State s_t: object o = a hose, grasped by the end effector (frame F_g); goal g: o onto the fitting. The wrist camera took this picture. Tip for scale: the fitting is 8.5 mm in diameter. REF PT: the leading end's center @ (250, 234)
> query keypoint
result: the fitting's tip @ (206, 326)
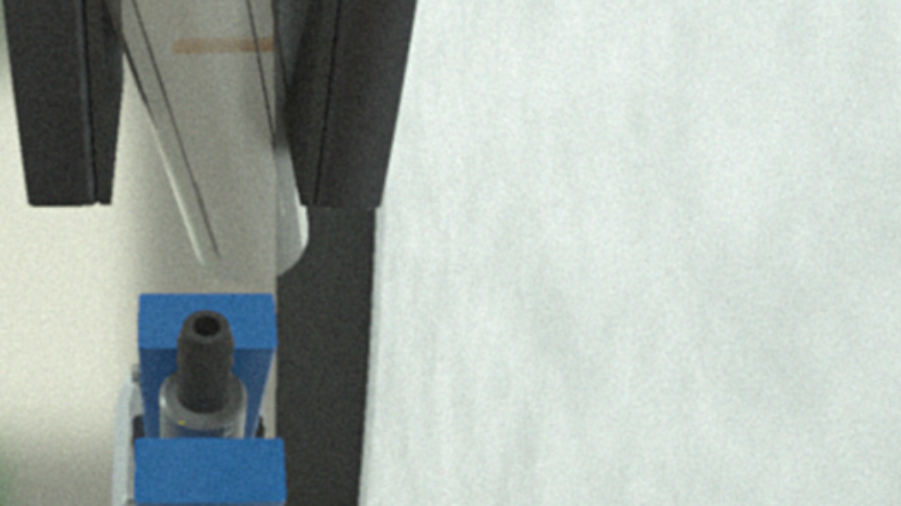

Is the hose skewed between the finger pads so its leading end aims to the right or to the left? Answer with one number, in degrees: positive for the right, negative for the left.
12
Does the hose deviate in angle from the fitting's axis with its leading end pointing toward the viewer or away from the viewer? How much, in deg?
19 deg away
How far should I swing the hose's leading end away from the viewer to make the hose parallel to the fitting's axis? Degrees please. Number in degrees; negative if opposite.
-19
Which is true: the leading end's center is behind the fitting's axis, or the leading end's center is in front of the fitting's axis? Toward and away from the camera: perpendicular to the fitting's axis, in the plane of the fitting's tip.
In front
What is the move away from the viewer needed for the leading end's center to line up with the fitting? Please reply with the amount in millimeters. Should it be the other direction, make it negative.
11.2
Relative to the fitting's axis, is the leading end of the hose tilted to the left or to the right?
Right
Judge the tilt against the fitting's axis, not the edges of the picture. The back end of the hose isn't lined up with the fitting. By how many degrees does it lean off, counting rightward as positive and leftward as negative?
-10°
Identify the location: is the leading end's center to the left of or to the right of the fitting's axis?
Right
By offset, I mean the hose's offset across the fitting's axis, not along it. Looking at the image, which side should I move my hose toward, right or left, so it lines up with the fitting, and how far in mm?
Left, 4.8 mm
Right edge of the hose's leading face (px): (307, 232)
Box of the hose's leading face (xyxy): [194, 188, 307, 284]
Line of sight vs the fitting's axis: 45 deg
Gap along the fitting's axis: 26.0 mm
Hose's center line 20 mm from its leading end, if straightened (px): (262, 74)
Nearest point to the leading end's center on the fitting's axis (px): (212, 174)
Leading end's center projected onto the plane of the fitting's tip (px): (237, 387)
